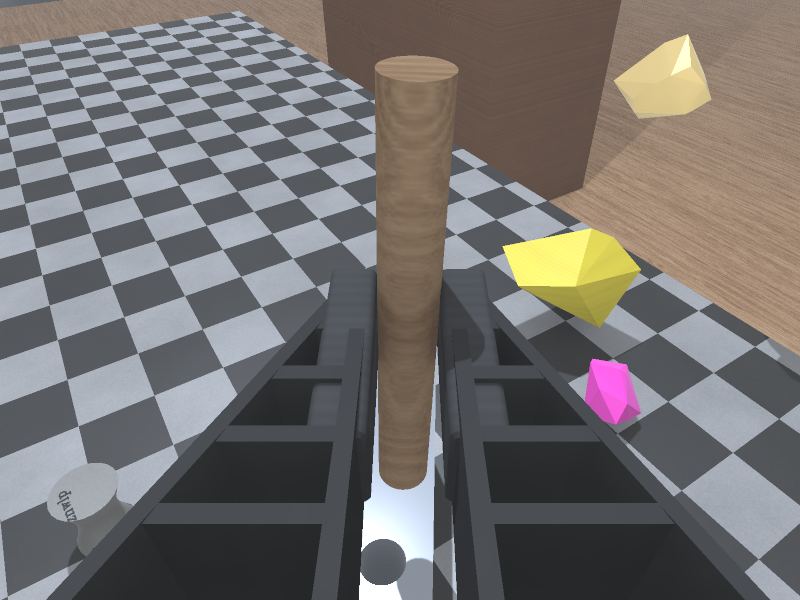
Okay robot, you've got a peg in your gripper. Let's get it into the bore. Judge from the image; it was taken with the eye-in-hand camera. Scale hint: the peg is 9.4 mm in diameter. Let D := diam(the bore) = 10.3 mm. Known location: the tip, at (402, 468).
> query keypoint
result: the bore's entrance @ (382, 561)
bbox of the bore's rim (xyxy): [358, 538, 406, 585]
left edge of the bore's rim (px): (358, 563)
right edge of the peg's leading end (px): (426, 467)
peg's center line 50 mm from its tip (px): (410, 256)
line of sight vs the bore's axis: 26 deg
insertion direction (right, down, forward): [0.01, 0.76, 0.65]
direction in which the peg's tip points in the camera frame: [-0.03, 0.77, 0.63]
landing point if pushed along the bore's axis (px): (404, 533)
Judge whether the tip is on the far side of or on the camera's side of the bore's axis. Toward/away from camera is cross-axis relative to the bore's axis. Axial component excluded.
far side
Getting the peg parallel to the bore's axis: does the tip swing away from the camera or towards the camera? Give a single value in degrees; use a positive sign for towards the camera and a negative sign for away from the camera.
-1
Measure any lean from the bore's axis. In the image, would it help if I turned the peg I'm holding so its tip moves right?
Yes
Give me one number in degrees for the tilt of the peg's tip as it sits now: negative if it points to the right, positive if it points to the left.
+2°
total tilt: 2 deg
